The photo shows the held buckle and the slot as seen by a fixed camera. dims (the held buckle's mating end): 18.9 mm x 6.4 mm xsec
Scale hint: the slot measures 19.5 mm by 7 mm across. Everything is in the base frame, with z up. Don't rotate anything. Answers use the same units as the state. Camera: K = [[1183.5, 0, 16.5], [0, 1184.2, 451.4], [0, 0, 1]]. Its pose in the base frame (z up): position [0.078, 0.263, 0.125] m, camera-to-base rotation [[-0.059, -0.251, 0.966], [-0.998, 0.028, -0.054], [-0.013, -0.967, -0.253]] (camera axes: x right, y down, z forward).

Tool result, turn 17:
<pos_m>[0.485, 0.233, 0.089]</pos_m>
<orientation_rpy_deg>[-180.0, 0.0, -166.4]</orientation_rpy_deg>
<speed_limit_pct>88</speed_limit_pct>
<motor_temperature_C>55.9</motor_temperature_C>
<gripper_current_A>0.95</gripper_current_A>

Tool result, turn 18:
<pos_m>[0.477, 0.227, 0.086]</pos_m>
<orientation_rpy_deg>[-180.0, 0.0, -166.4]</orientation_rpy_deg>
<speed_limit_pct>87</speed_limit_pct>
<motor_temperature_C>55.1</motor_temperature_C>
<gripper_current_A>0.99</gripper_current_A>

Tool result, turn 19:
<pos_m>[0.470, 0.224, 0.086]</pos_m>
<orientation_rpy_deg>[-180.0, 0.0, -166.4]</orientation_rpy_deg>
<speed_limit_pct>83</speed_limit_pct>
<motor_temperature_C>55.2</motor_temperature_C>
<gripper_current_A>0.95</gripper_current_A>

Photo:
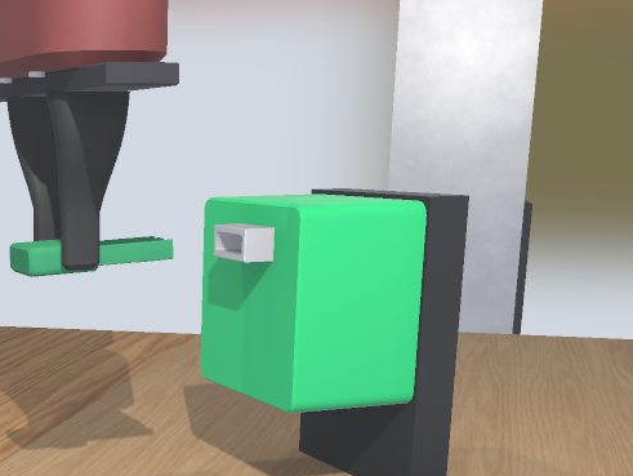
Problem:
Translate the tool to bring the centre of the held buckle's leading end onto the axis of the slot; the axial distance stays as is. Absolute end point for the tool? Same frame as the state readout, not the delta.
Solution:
[0.475, 0.225, 0.086]

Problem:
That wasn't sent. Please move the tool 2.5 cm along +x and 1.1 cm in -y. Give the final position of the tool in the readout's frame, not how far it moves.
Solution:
[0.495, 0.213, 0.086]
